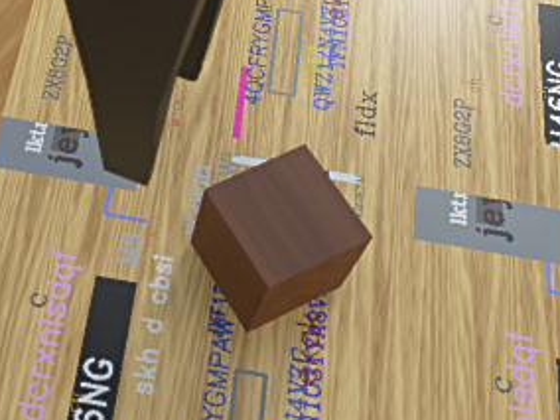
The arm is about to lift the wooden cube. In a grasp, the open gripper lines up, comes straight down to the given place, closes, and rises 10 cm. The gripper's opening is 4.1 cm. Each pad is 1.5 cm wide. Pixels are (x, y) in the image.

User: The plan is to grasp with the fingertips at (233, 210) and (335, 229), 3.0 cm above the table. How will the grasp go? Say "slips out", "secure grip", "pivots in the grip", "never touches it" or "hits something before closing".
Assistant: hits something before closing
